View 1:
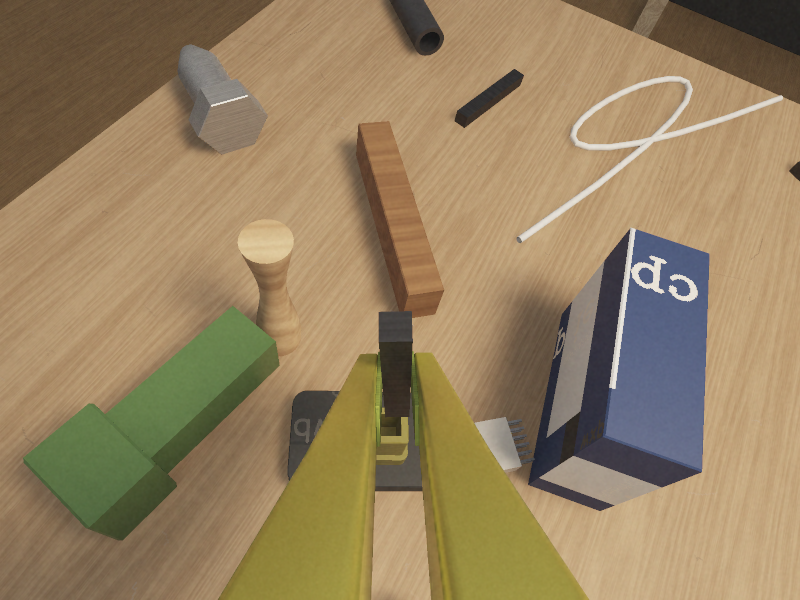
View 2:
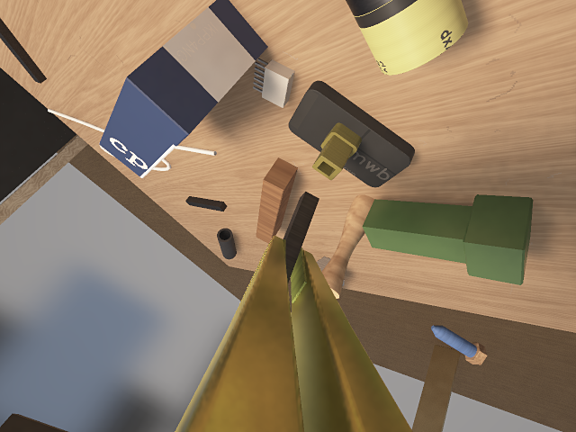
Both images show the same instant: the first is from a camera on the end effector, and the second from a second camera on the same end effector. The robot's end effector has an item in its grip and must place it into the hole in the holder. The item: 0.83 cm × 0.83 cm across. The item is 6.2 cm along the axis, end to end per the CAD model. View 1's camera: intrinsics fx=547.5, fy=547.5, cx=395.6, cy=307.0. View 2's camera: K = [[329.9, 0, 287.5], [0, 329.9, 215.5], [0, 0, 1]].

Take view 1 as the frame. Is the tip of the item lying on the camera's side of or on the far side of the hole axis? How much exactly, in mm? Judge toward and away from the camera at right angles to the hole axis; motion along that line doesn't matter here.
far side, 0.1 mm
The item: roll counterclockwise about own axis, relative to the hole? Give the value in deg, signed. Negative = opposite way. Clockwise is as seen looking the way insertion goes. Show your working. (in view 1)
Across its tip, its midline runs from (385, 405) to (409, 405)
Matched to the hole, that would run from (385, 405) to (409, 405)
So it's rolled about 0°
So: 0
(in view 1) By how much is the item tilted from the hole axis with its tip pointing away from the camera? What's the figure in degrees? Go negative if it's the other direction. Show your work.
If it were straight, the item would be seen about 21° from end-on
It's seen about 18° from end-on
Its tail end leans 21 - 18 = 3° towards the camera, so its tip points away from the camera
So: 3
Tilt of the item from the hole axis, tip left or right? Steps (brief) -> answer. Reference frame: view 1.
Tip at (397, 405)
50 mm back along its center line: (395, 346)
If it were straight, that would be at (419, 342)
The difference has a component of 21.0 px left
At about 3.78 px/mm, that's 21.0 / 3.78 = 5.6 mm
Its tail end leans asin(5.6 / 50) = 6° that way, so its tip points right
So: right
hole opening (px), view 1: (390, 424)
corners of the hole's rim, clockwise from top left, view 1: (378, 413), (400, 414), (401, 436), (379, 435)
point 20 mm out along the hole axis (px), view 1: (396, 407)
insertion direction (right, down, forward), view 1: [-0.12, 0.49, 0.86]
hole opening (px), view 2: (326, 168)
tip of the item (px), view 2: (309, 198)
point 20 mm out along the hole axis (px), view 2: (311, 195)
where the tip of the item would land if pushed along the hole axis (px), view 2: (326, 169)
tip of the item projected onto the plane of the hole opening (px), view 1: (390, 424)
